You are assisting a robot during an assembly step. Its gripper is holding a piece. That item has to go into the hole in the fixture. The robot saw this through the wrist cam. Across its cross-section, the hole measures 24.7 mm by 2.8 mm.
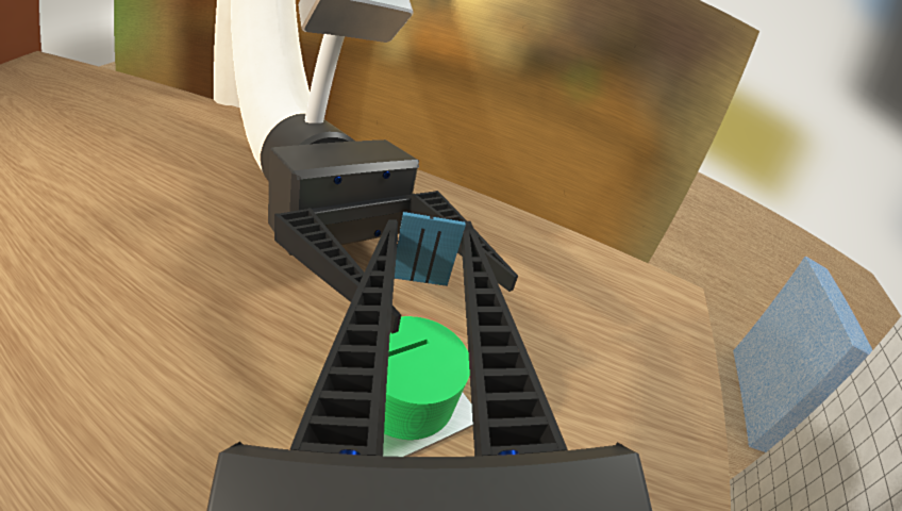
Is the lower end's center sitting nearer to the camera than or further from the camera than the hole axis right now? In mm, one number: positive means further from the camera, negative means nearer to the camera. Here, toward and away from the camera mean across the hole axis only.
+1.6

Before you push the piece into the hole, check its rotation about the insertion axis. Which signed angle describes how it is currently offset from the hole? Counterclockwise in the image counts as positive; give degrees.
-31.1°

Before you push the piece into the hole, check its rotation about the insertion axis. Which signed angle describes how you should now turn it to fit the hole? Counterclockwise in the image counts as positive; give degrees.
+31.1°

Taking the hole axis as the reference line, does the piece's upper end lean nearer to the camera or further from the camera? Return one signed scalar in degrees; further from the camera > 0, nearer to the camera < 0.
0.0

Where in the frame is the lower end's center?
[419, 280]

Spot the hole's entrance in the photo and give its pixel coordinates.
[407, 348]

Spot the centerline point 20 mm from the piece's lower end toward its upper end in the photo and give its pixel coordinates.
[428, 243]

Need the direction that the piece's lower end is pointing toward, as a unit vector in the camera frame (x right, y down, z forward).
[-0.23, 0.77, 0.59]

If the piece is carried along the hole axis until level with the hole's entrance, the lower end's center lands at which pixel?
[404, 345]

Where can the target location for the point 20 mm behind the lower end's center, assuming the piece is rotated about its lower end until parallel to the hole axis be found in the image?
[428, 243]
